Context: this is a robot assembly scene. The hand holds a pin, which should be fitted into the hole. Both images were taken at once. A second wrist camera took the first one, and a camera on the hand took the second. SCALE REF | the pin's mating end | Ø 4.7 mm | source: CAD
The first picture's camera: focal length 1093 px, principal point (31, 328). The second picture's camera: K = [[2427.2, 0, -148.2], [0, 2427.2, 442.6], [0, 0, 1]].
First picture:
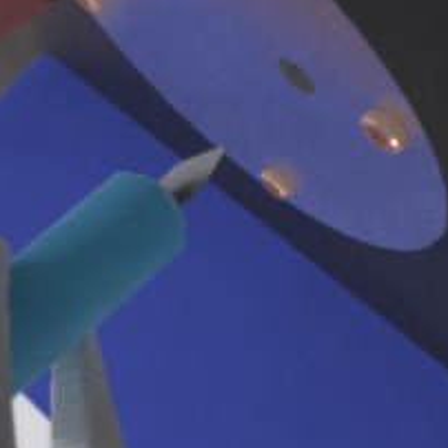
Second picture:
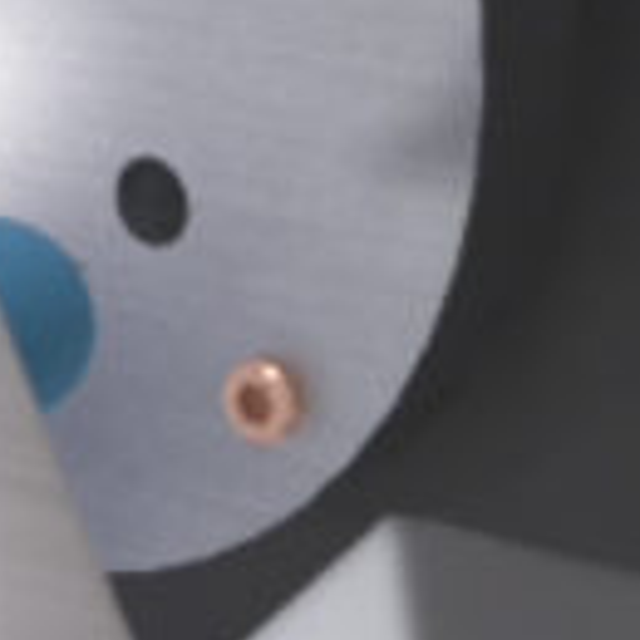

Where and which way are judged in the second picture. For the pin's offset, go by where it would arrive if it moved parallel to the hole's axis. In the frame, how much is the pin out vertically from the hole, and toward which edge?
3 mm, toward the bottom edge
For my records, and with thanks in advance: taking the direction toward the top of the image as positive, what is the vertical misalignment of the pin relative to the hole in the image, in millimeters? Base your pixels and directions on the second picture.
-3 mm
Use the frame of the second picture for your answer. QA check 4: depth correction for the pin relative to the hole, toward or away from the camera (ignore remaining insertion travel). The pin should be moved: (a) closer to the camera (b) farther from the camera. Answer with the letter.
b
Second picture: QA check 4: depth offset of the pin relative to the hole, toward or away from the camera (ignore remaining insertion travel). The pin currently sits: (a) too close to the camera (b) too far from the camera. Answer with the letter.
a
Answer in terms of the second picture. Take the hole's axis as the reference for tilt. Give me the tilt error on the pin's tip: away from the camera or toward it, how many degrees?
Away from the camera, 20°
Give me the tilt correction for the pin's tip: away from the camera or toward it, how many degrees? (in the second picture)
Toward the camera, 20°
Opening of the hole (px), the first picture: (295, 76)
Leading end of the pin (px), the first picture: (222, 148)
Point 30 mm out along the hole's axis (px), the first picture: (150, 222)
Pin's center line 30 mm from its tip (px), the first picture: (70, 278)
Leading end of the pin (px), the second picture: (84, 268)
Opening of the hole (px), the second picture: (151, 201)
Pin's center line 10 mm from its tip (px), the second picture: (30, 299)
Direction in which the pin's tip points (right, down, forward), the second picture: [0.44, -0.27, 0.86]
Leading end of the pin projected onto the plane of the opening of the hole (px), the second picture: (234, 212)
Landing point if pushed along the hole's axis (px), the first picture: (308, 61)
